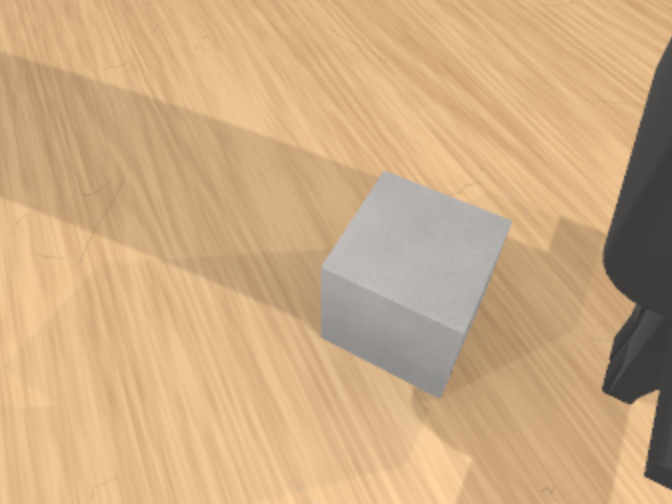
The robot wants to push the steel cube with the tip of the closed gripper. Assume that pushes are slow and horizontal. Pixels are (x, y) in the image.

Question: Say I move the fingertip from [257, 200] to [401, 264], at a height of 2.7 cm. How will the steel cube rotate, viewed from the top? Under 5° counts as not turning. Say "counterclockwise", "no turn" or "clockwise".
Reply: no turn
